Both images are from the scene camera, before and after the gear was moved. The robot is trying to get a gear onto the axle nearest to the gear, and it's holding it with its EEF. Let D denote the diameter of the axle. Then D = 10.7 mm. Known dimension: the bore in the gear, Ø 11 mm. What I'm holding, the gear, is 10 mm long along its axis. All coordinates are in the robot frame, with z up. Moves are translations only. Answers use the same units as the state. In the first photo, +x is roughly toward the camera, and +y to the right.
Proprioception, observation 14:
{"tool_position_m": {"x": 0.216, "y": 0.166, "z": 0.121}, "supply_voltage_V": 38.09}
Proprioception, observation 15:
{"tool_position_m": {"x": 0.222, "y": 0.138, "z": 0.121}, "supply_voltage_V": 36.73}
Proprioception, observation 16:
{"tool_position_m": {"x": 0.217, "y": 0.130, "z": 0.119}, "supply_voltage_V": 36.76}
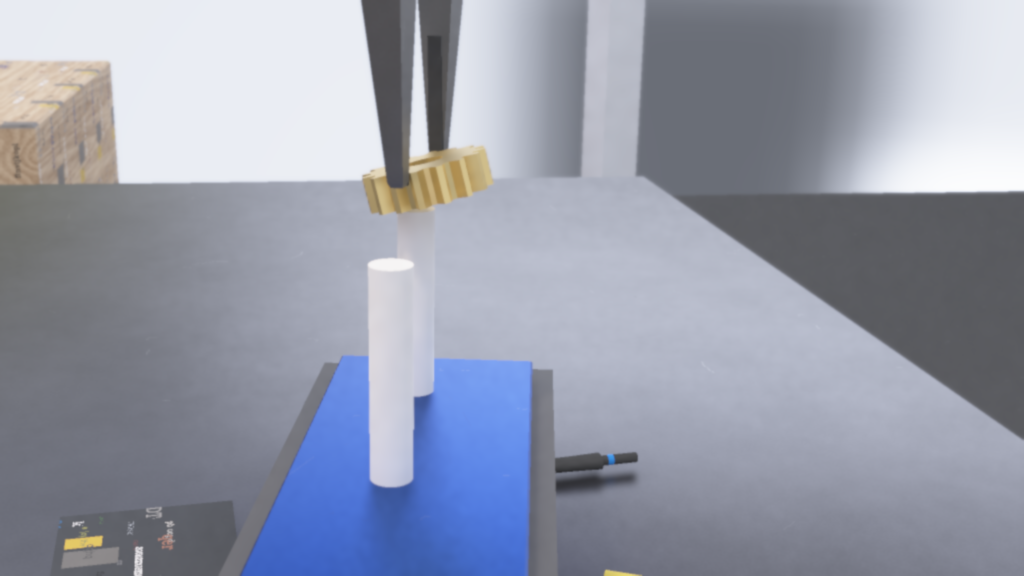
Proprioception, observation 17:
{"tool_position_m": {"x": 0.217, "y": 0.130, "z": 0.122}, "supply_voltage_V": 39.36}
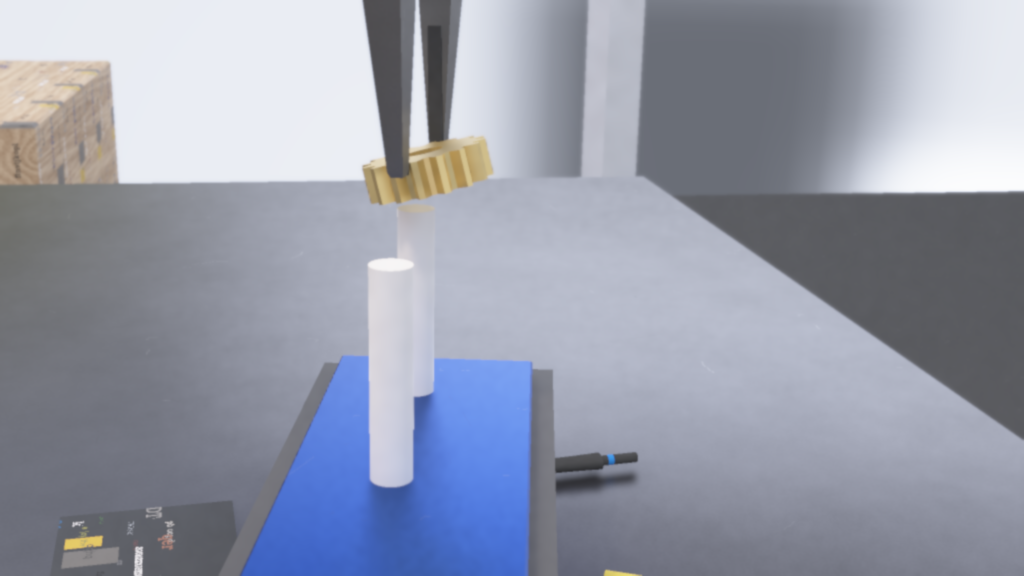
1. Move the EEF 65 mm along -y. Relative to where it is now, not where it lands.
{"x": 0.000, "y": -0.065, "z": 0.000}
